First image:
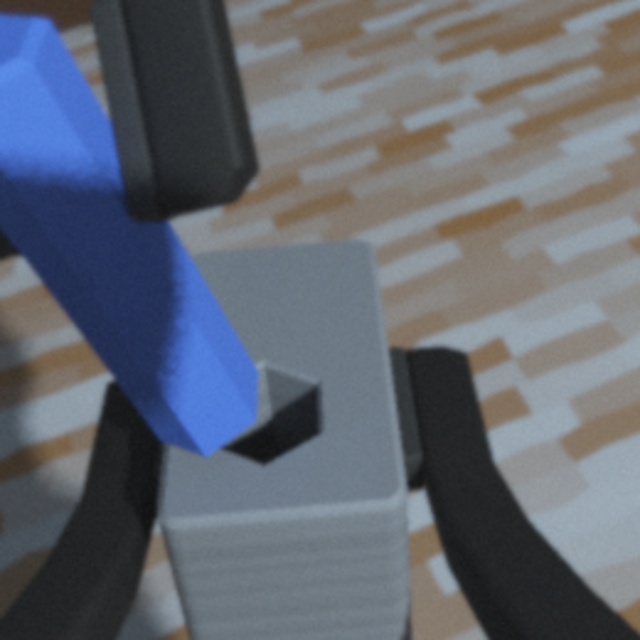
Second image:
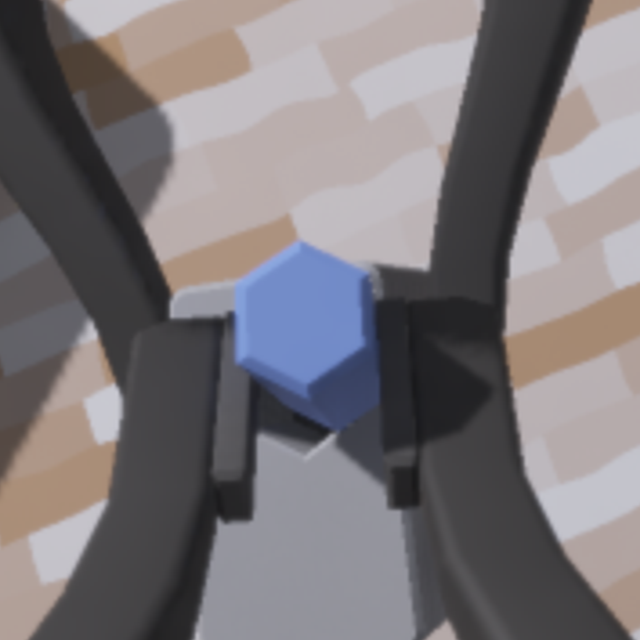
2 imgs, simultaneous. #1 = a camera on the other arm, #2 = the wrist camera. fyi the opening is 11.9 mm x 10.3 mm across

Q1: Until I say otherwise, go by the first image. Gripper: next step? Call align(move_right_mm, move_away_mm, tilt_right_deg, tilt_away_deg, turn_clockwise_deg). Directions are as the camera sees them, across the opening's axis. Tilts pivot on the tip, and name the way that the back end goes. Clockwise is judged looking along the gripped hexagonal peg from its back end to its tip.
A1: align(4.7, 0.5, 15, 3, -3)
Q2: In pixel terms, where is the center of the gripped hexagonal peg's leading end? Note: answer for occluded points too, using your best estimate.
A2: (213, 410)
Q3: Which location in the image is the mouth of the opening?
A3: (264, 410)
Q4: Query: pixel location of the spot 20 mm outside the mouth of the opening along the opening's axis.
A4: (240, 251)
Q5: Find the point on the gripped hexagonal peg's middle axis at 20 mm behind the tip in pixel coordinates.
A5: (122, 274)
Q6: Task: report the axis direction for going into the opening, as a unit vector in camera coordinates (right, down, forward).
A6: [0.06, 0.83, 0.55]
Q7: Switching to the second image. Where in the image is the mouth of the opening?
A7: (297, 392)
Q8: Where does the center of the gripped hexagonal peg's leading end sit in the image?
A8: (335, 373)
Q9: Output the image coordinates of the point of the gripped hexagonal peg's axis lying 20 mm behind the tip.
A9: (323, 352)
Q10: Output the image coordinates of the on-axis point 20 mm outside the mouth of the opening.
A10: (225, 404)
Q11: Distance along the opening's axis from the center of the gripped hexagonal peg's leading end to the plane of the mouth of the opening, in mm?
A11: 2.0 mm
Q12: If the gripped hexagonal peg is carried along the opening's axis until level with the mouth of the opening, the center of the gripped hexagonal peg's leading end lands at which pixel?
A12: (341, 373)
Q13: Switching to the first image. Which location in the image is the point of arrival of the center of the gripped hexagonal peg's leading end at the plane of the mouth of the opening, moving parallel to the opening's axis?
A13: (216, 424)
